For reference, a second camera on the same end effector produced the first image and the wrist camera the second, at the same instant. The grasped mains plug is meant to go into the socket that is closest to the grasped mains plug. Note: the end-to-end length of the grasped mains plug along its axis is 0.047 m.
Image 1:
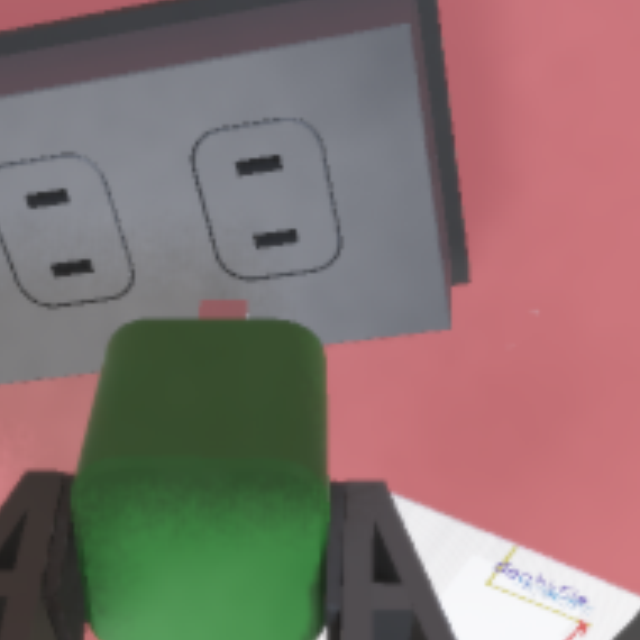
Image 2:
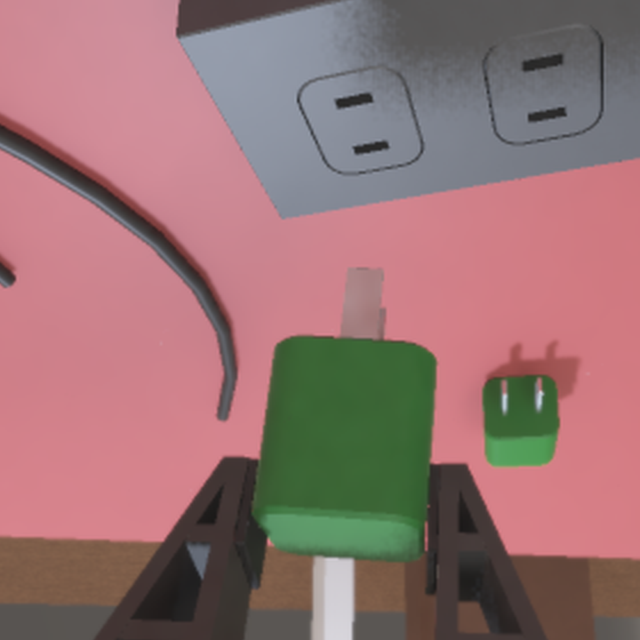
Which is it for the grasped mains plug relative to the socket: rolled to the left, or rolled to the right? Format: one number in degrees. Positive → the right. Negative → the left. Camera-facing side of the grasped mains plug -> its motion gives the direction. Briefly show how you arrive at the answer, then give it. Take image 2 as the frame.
Across its tip, its midline runs from x=350, y=288 to x=385, y=289
Matched to the socket, that would run from x=351, y=290 to x=385, y=287
So it's rolled about 12° to the right
So: +12

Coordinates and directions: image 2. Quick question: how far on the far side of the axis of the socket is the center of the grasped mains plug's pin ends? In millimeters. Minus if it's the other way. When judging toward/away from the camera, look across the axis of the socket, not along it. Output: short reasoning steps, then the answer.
Image 2: tip at x=368, y=289, socket at x=362, y=125
Image 1: tip at x=225, y=345, socket at x=267, y=203
Let g be the gap along the axis, d the offset away from image 2's camera, and s the offset to the right in image 2
s ≈ 1.0 mm
In image 2 it looks 26.9 mm out along the axis: 0.73 g + 0.69 d = 26.9
In image 1 it looks 19.7 mm out along the axis: 0.44 g - 0.88 d + 0.17 s = 19.7
Solving: g = 39.3 mm, d = -2.6 mm
So: -2.6

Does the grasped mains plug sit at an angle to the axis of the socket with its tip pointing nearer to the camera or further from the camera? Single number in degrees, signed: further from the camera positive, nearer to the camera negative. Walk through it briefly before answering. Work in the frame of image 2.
If it were straight, the grasped mains plug would be seen about 57° from end-on
It's seen about 59° from end-on
Its tail end leans 59 - 57 = 2° further from the camera, so its tip points nearer to the camera
So: -2

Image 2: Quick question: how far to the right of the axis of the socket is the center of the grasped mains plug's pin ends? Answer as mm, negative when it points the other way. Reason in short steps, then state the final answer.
Tip at x=368, y=289, socket at x=362, y=125
Gap along the axis ≈ 39.2 mm
Pushed straight in, it lands at x=368, y=116
Its miss has a component of 5.0 px to the right
Scale that way ≈ 5.08 px/mm
Offset = 5.0 / 5.08 = 1.0 mm
So: +1.0

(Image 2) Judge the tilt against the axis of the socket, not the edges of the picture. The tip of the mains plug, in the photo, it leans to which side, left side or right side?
right
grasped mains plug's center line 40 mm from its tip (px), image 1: x=206, y=528
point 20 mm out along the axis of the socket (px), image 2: x=362, y=209
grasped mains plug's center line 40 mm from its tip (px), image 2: x=346, y=499
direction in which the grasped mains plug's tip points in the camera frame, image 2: [0.08, -0.95, 0.29]
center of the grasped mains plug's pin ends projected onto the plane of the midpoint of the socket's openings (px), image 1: x=260, y=216

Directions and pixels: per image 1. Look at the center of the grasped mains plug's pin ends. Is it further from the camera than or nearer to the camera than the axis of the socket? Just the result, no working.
further

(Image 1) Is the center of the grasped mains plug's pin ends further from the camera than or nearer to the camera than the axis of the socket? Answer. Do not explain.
further
